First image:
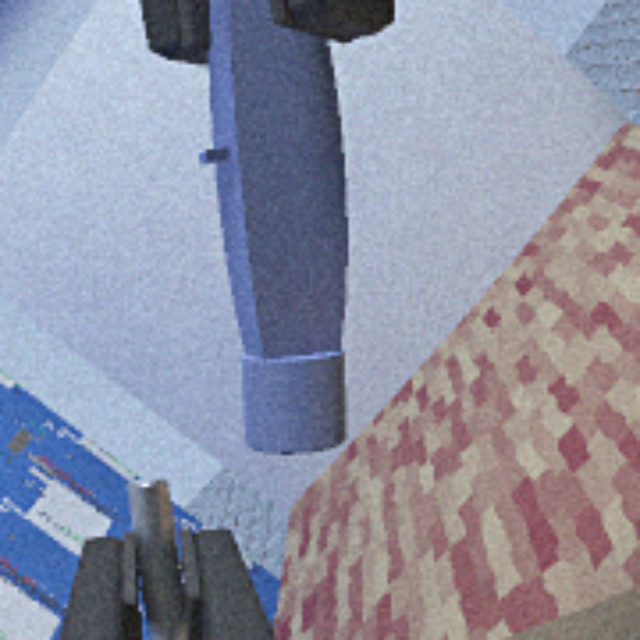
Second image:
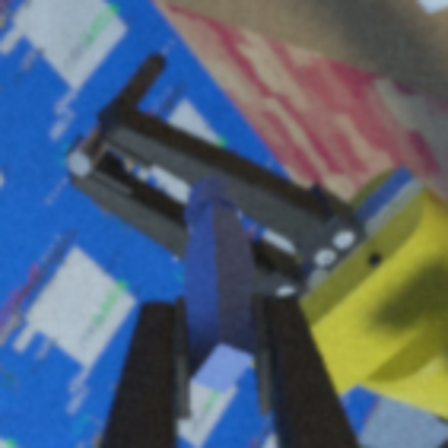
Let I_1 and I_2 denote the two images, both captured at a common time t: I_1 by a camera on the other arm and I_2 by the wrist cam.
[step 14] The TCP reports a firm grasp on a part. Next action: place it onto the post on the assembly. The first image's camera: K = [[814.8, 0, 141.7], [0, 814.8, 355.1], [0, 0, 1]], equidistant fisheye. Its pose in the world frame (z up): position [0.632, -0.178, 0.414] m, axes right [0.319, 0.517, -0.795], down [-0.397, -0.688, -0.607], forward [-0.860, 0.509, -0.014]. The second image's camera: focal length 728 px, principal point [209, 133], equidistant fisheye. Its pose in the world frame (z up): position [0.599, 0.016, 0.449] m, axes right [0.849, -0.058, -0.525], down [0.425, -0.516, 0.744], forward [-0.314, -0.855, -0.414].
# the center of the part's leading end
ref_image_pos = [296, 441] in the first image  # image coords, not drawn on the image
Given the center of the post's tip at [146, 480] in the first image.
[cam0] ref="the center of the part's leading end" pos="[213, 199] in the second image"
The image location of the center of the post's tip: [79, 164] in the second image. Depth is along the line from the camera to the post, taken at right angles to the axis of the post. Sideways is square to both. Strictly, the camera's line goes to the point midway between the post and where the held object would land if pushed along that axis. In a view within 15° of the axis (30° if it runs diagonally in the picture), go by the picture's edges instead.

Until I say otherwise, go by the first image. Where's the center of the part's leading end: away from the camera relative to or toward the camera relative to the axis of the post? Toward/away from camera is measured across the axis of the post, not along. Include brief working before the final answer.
The first image: leading end at [296, 441], post at [146, 480]
The second image: leading end at [213, 199], post at [79, 164]
Let g be the gap along the axis, d the offset away from the first image's camera, and s the offset to the right in the first image
s ≈ 19.7 mm
In the first image it looks 1.9 mm out along the axis: 0.99 g + 0.13 d - 0.01 s = 1.9
In the second image it looks 28.3 mm across the axis (right is positive): -0.99 d + 0.13 s = 28.3
Solving: g = 5.5 mm, d = -26.0 mm
Answer: toward
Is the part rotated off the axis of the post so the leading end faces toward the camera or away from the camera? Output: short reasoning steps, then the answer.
If it were straight, the part would be seen about 84° from end-on
It's seen about 76° from end-on
Its tail end leans 84 - 76 = 8° toward the camera, so its leading end points away from the camera
Answer: away
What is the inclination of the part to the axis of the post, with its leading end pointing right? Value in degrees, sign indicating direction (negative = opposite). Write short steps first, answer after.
Leading end at [296, 441]
30 mm back along its center line: [279, 175]
If it were straight, that would be at [259, 183]
The difference has a component of 16.9 px right
At about 8.74 px/mm, that's 16.9 / 8.74 = 1.9 mm
Its tail end leans asin(1.9 / 30) = 4° that way, so its leading end points left
Answer: -4
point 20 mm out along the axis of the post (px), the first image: [128, 345]
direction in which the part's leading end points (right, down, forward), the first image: [0.08, 0.99, 0.13]
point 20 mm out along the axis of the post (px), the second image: [52, 201]
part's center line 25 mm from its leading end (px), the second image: [216, 262]
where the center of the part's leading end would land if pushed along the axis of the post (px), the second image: [216, 189]
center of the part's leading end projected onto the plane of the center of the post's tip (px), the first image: [302, 488]
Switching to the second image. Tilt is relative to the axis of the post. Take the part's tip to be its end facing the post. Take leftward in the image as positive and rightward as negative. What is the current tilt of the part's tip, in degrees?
9°
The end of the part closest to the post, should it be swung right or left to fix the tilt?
It should be swung right.
